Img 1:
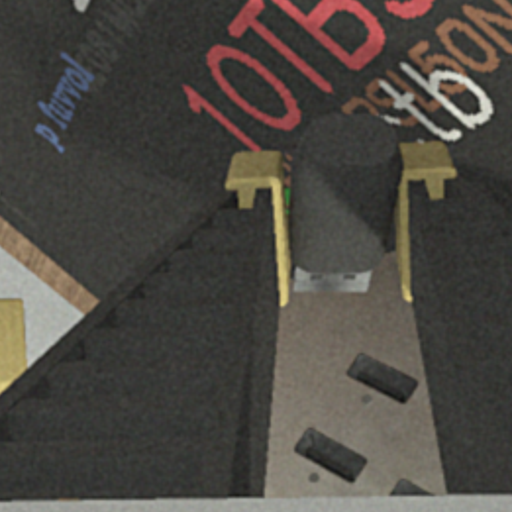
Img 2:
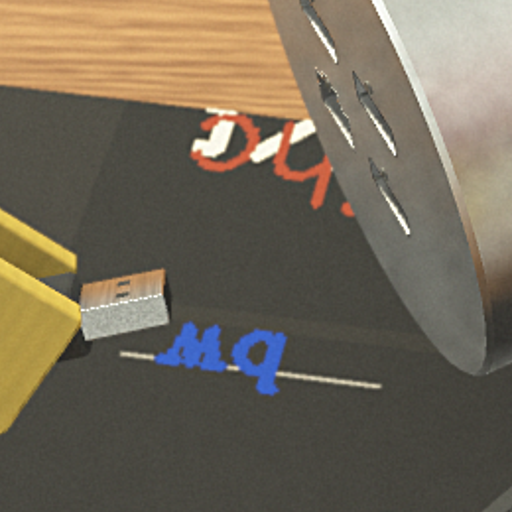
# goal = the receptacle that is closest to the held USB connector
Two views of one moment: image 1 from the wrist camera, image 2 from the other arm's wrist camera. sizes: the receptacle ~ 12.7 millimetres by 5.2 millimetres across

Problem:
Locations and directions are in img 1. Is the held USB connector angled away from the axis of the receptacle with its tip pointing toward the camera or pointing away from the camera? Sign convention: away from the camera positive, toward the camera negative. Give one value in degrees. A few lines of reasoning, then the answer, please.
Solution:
If it were straight, the held USB connector would be seen about 35° from end-on
It's seen about 26° from end-on
Its tail end leans 35 - 26 = 9° toward the camera, so its tip points away from the camera
Answer: 9
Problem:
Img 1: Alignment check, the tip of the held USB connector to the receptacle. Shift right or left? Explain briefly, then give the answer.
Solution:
Tip at [330, 279], receptacle at [382, 378]
Gap along the axis ≈ 36.2 mm
Pushed straight in, it lands at [354, 385]
Its miss has a component of 28.0 px left
Scale that way ≈ 5.29 px/mm
Offset = 28.0 / 5.29 = 5.3 mm
Answer: Right
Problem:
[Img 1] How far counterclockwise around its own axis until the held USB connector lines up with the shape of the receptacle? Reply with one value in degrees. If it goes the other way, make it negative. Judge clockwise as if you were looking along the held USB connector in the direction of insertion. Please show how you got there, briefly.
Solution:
Across its tip, its midline runs from [293, 279] to [366, 279]
Matched to the receptacle, that would run from [299, 261] to [361, 298]
So it's rolled about 35° counterclockwise
Answer: -35
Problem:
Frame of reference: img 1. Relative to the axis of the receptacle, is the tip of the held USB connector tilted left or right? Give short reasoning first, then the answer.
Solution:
Tip at [330, 279]
30 mm back along its center line: [343, 187]
If it were straight, that would be at [302, 164]
The difference has a component of 35.0 px right
At about 7.04 px/mm, that's 35.0 / 7.04 = 5.0 mm
Its tail end leans asin(5.0 / 30) = 10° that way, so its tip points left
Answer: Left
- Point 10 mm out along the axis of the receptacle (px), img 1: [376, 351]
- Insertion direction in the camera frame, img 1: [0.23, 0.60, 0.77]
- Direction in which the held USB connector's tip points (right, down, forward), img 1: [0.05, 0.48, 0.88]
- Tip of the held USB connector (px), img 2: [167, 295]
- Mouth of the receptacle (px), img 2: [389, 196]
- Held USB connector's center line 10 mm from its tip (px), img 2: [96, 310]
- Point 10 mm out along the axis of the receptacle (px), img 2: [329, 222]
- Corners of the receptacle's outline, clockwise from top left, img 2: [369, 156], [406, 215], [409, 237], [373, 179]
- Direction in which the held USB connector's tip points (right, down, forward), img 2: [0.97, -0.22, 0.14]
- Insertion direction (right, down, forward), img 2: [0.87, -0.43, 0.23]
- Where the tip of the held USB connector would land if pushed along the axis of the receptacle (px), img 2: [397, 198]
